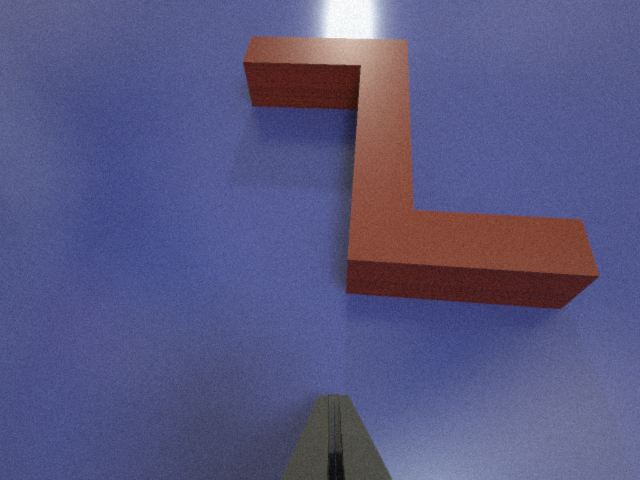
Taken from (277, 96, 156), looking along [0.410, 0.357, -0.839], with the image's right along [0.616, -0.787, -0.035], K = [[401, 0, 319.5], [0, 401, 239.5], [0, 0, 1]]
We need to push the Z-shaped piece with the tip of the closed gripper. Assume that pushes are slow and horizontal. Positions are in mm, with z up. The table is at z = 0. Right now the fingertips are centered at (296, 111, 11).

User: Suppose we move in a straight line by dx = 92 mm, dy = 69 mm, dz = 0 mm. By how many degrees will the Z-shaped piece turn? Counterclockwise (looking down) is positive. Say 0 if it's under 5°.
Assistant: 0

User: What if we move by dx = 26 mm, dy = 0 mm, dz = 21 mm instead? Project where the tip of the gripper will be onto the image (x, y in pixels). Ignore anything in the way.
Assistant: (383, 329)

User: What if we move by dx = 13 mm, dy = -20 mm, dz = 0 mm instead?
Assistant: (405, 415)

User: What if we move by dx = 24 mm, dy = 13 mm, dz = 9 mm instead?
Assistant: (346, 325)
